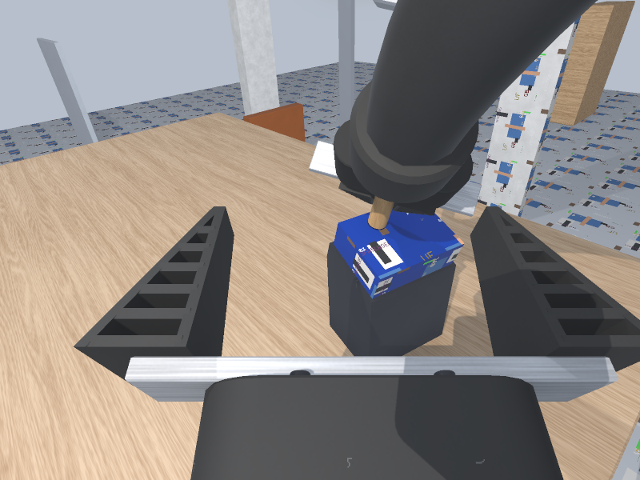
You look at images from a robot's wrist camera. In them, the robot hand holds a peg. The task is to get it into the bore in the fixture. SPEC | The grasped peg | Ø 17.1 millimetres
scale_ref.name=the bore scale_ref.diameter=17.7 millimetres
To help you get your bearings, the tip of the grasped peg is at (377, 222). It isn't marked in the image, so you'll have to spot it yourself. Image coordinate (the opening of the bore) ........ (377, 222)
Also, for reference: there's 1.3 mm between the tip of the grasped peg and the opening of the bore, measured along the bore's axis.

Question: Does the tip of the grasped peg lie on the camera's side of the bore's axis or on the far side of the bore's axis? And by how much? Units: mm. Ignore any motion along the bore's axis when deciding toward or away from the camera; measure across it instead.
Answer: camera's side, 0.2 mm
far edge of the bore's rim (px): (379, 216)
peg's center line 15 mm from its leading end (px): (381, 210)
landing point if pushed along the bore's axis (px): (377, 222)
